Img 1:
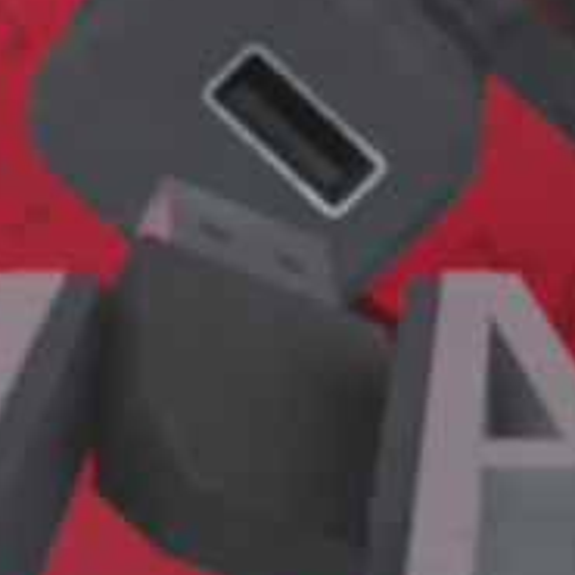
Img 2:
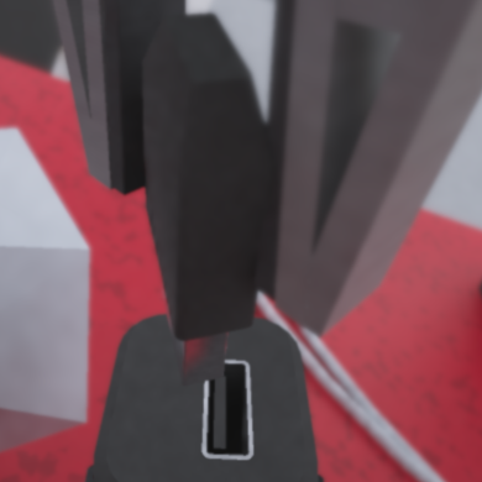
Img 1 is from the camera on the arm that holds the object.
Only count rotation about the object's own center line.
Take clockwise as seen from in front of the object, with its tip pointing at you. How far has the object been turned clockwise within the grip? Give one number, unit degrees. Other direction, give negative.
-29
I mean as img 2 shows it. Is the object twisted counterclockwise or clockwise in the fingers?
Clockwise
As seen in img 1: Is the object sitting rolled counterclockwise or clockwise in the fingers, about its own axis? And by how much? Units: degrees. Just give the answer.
Clockwise, 29 deg
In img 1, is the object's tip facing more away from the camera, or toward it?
Away
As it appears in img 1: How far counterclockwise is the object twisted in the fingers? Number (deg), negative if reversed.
-29
